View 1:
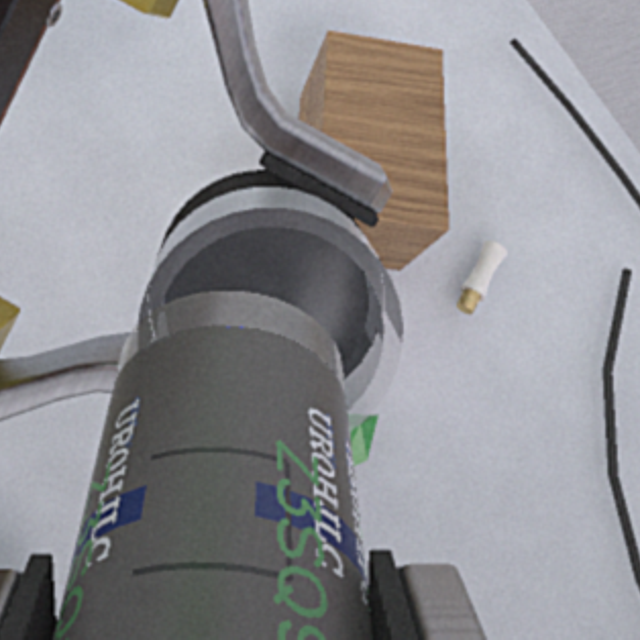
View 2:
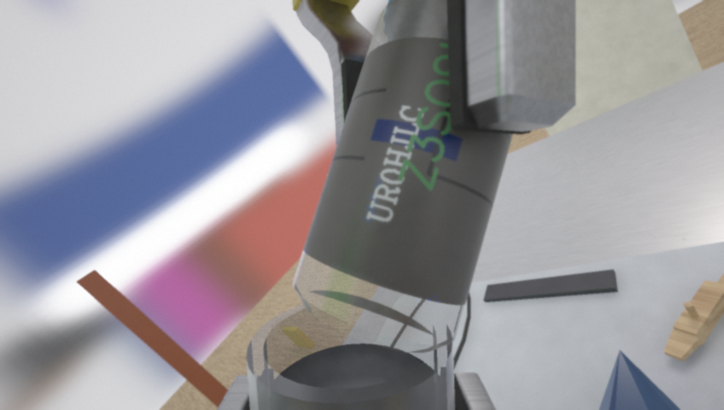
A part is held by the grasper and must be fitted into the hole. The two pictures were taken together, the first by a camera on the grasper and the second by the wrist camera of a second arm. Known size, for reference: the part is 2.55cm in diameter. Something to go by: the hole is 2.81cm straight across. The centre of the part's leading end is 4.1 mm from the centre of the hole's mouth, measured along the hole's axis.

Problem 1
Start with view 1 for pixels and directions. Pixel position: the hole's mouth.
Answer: (270, 336)
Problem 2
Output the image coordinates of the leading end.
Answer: (231, 360)
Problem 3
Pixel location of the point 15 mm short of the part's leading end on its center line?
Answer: (224, 477)
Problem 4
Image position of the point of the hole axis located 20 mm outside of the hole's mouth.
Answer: (280, 427)
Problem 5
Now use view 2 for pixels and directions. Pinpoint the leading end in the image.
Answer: (368, 316)
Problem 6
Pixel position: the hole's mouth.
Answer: (350, 331)
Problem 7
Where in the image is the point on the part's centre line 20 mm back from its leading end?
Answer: (406, 193)
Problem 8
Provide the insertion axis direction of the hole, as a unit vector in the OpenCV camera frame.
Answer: [0.05, 1.00, 0.06]
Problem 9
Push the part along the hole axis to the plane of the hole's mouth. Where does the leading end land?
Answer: (370, 341)
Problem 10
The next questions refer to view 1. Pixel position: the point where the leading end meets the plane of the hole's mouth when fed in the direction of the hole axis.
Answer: (232, 345)
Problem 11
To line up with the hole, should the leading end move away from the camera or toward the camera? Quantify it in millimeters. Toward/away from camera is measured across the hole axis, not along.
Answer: 0.8 mm toward
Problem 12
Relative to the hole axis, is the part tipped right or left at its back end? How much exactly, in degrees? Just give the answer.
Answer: 3.5° left
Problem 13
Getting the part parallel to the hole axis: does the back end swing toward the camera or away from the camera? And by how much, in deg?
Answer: 21.4° toward
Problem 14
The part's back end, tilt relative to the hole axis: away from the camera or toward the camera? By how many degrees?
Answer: 21.4° away
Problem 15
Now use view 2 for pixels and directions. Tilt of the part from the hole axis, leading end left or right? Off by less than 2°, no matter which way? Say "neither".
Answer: Left
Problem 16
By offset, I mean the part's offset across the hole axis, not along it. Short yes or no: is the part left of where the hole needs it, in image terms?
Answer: No
